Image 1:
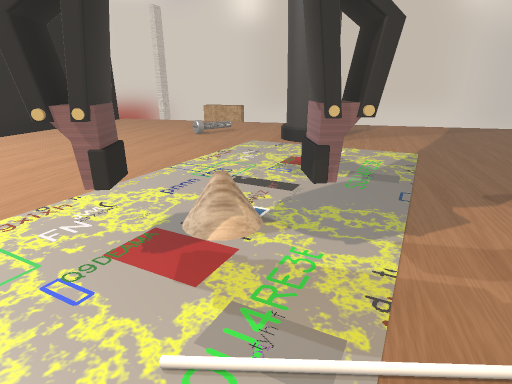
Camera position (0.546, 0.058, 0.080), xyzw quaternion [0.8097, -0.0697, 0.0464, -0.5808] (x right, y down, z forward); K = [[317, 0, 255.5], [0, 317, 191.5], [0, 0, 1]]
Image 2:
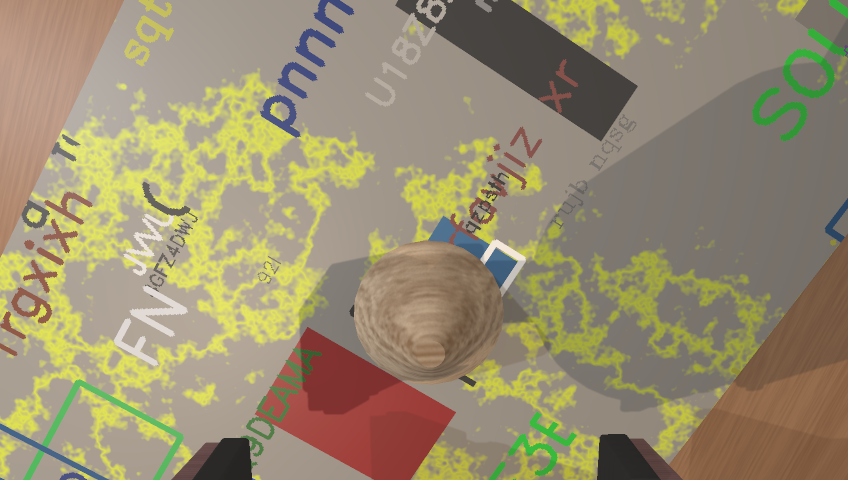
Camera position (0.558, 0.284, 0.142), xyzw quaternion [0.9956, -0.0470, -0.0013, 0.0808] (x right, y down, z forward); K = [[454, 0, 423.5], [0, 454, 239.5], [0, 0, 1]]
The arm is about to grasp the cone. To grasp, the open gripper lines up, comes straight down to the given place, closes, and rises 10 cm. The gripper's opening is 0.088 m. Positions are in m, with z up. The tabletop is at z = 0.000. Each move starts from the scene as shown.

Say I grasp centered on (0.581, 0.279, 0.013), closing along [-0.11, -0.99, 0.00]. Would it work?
No.

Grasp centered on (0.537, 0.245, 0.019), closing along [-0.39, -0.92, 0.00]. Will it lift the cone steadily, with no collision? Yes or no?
No
